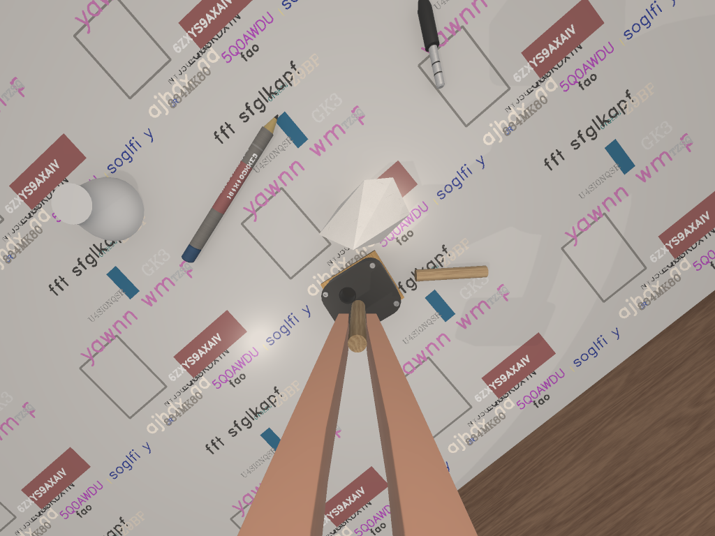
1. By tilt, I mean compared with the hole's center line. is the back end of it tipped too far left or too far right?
right
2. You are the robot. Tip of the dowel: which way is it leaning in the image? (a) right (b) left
b
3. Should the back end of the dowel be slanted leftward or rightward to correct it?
It should be slanted leftward.
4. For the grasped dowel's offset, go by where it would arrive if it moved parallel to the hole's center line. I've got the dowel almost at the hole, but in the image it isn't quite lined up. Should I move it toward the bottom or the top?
top
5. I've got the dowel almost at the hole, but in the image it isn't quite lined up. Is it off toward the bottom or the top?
bottom
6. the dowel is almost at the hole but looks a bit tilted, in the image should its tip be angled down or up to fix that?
its tip should be angled down.
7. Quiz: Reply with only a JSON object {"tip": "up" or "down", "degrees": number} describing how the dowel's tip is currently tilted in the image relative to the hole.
{"tip": "up", "degrees": 3.4}
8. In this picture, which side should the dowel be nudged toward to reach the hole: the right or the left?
It should be nudged toward the left.
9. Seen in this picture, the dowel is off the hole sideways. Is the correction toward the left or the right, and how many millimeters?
Toward the left, 8 mm
